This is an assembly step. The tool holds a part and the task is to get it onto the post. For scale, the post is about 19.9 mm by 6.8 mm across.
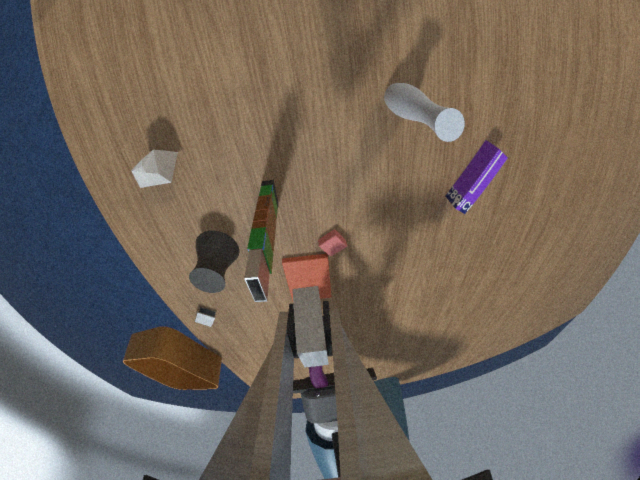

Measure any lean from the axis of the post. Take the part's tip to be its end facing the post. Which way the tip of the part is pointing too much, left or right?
It points too much to the left.
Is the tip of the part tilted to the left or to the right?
The tip is tilted to the left.
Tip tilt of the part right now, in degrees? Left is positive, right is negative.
+3.6°
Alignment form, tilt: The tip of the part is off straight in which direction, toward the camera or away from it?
The tip is off straight by 7.3° toward the camera.
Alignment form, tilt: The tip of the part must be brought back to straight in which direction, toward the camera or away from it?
The tip must be brought back 7.3° away from the camera.
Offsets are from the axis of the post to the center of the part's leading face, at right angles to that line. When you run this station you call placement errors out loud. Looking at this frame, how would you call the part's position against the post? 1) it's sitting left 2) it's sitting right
2
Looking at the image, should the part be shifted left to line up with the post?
Yes
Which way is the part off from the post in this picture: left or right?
right
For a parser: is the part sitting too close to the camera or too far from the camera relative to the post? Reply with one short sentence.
It is too close to the camera.
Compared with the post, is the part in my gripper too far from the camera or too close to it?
It's too close to the camera.
